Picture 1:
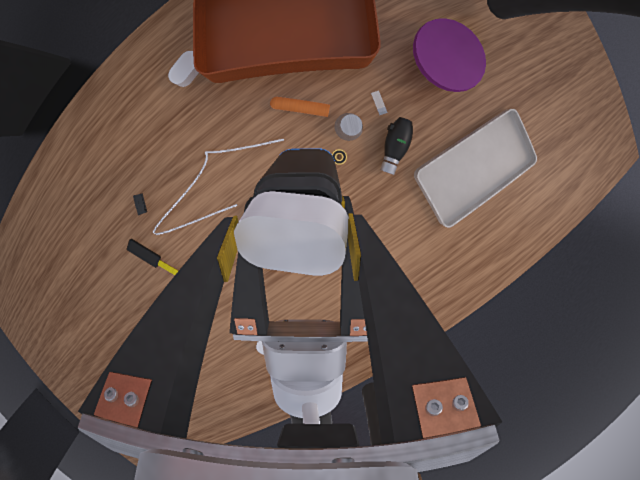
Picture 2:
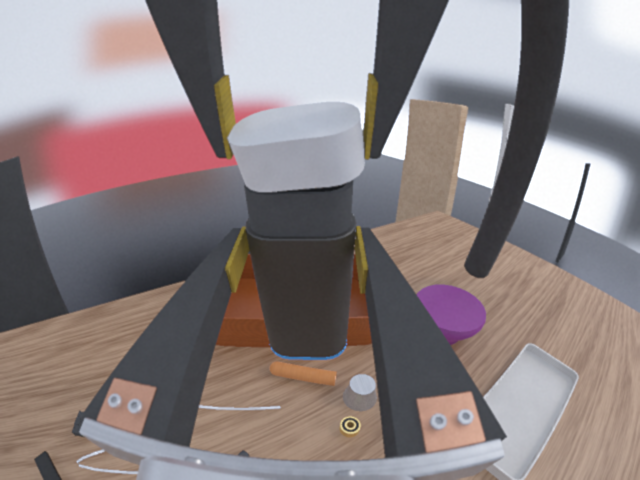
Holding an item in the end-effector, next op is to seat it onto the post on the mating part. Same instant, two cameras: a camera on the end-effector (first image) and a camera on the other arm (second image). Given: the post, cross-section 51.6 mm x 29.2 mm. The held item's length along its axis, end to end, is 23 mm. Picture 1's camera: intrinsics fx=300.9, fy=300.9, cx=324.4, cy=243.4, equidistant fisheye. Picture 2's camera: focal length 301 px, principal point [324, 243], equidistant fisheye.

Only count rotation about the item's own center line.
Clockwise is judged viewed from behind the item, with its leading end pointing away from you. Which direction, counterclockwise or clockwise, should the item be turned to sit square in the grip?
counterclockwise
